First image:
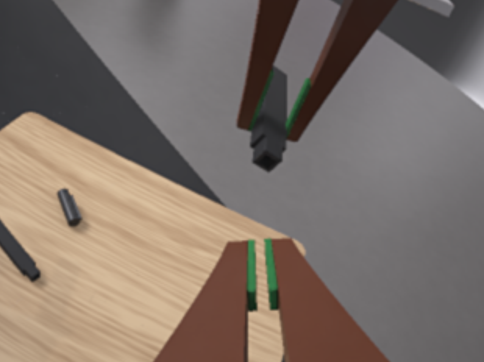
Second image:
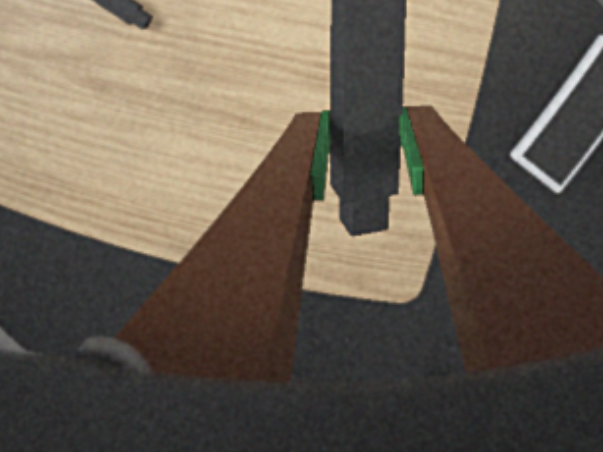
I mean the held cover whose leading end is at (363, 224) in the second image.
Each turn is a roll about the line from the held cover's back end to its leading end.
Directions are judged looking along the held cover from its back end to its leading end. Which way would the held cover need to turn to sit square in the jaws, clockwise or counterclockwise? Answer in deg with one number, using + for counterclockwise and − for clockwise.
-19.7
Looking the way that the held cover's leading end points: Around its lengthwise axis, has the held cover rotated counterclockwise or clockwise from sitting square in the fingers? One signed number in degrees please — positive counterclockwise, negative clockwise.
19.7
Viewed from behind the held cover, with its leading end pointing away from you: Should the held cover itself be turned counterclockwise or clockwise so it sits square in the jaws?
Clockwise
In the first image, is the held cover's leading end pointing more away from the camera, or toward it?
Toward
